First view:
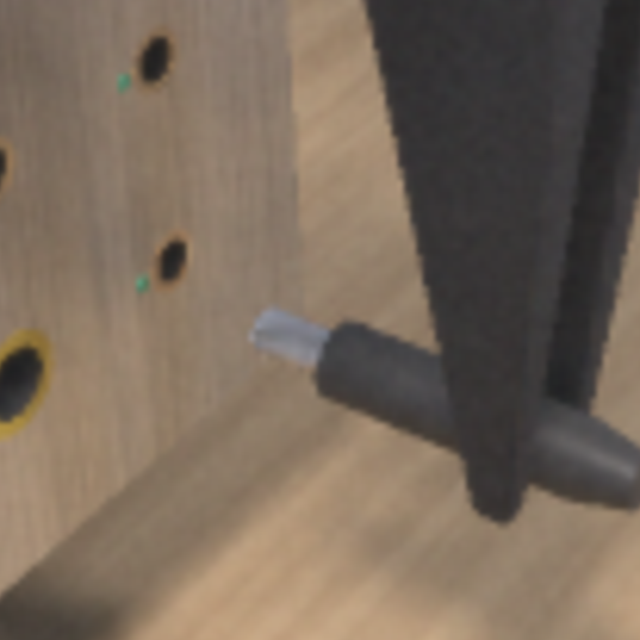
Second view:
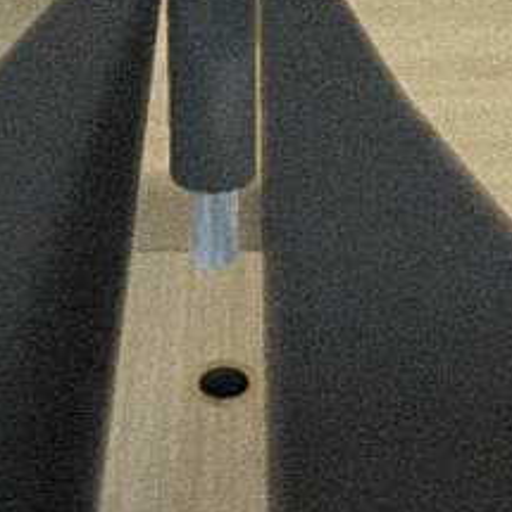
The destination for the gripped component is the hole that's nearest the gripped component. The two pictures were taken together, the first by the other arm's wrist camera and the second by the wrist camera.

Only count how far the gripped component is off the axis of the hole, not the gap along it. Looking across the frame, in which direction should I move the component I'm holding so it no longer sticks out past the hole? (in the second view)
To the right.

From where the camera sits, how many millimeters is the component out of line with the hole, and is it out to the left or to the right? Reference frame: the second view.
1.0 mm, to the left

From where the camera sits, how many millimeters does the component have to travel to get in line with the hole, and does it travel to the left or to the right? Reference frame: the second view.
1.0 mm, to the right

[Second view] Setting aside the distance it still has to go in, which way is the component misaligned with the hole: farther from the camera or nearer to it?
Farther

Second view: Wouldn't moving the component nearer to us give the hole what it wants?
Yes
